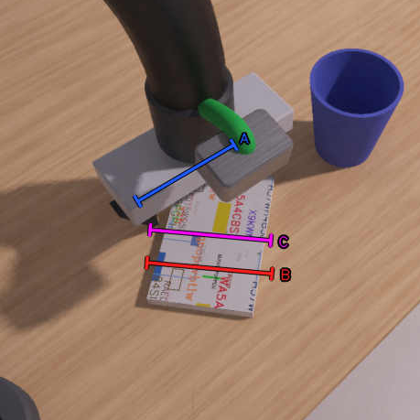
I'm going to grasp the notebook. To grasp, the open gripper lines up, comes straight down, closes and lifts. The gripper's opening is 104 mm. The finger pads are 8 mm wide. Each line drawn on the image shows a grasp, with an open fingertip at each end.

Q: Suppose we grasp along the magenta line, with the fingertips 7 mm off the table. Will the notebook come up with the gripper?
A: Yes.
